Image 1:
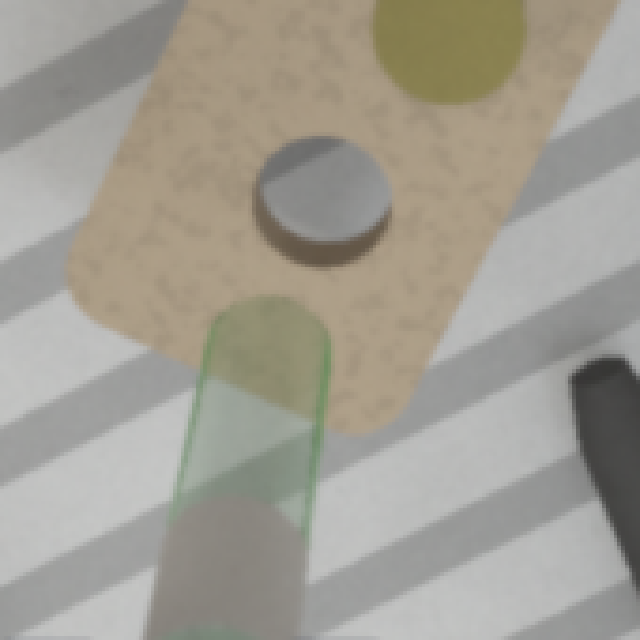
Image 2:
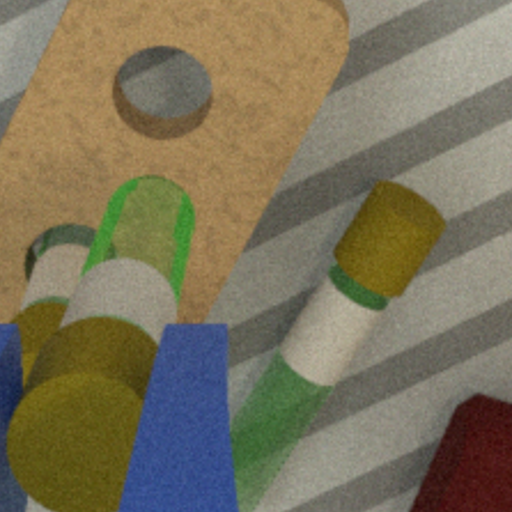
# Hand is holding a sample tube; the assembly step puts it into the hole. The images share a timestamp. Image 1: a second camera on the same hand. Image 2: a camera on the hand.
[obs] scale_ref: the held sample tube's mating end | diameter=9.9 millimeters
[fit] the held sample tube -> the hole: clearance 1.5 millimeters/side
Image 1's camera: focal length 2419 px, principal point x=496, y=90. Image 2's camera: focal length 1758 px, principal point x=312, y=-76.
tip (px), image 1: x=270, y=345
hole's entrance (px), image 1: x=322, y=202
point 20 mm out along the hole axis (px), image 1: x=305, y=280
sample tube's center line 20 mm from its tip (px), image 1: x=246, y=489
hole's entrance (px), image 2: x=162, y=93
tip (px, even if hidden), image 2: x=151, y=216
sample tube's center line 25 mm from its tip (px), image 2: x=127, y=297
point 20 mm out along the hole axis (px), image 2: x=148, y=156
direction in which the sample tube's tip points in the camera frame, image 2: [0.00, -0.14, 0.99]
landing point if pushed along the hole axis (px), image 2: x=175, y=96
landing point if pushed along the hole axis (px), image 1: x=304, y=198

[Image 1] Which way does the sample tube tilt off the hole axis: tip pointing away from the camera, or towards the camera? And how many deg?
8 degrees towards

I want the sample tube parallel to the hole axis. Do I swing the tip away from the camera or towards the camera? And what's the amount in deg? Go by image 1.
8 degrees away

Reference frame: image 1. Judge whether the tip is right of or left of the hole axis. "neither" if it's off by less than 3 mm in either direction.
neither
